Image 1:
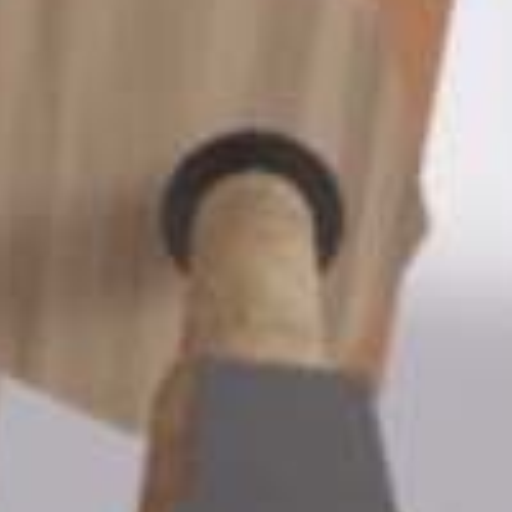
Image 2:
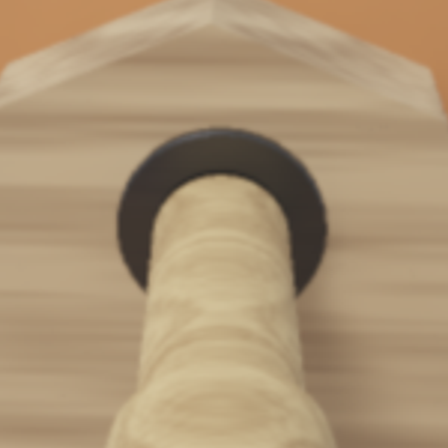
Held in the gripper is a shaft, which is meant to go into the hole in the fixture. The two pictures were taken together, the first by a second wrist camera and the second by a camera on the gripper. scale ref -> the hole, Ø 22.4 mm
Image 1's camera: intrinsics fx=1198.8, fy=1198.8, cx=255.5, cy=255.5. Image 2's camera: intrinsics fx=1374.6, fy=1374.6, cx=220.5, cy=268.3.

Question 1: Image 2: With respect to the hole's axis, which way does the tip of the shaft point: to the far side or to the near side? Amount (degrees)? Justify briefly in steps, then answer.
Tip at [221, 238]
50 mm back along its center line: [221, 393]
If it were straight, that would be at [206, 395]
The difference has a component of 3.0 px to the near side
At about 6.52 px/mm, that's 3.0 / 6.52 = 0.5 mm
Its tail end leans asin(0.5 / 50) = 1° that way, so its tip points to the far side
Answer: far side, 1°

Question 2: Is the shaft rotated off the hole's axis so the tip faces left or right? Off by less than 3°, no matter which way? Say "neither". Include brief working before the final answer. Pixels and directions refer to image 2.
Tip at [221, 238]
50 mm back along its center line: [221, 393]
If it were straight, that would be at [206, 395]
The difference has a component of 14.6 px right
At about 7.58 px/mm, that's 14.6 / 7.58 = 1.9 mm
Its tail end leans asin(1.9 / 50) = 2° that way, so its tip points left
Answer: neither

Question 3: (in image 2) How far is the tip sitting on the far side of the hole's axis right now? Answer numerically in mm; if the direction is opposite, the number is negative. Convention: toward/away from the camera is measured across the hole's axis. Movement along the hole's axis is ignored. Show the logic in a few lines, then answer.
Image 2: tip at [221, 238], hole at [221, 232]
Image 1: tip at [252, 226], hole at [253, 222]
Let g be the gap along the axis, d the offset away from image 2's camera, and s the offset to the right in image 2
s ≈ 0.0 mm
In image 2 it looks 1.0 mm out along the axis: 0.41 g + 0.91 d = 1.0
In image 1 it looks 0.9 mm out along the axis: 0.37 g - 0.19 d + 0.91 s = 0.9
Solving: g = 2.4 mm, d = 0.0 mm
Answer: 0.0
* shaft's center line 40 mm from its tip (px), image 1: [252, 329]
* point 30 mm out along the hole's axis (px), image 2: [213, 316]
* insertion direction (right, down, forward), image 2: [0.04, -0.43, 0.90]
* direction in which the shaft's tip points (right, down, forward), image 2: [0.00, -0.43, 0.90]
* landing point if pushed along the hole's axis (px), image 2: [221, 232]
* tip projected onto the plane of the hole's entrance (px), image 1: [252, 221]

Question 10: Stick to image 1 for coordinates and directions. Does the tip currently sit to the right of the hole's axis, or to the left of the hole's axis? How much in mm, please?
left, 0.1 mm
